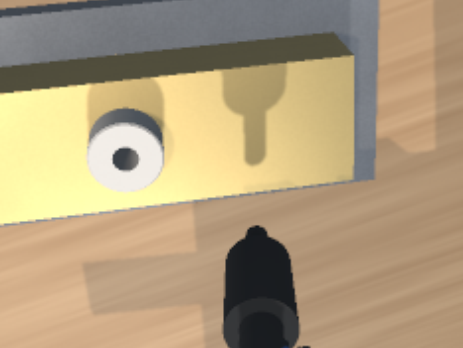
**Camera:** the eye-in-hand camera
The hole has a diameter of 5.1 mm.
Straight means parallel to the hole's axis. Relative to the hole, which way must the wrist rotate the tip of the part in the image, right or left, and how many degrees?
Left, 7 degrees
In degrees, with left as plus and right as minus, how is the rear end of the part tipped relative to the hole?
+7°
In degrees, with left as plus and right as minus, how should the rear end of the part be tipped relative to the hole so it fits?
-7°
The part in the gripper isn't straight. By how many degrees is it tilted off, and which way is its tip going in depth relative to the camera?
6°, tip away from the camera
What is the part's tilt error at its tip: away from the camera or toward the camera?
The tip is off by 6° away from the camera.
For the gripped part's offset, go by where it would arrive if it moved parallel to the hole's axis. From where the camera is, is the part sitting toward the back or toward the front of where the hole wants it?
back
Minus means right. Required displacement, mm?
23 mm
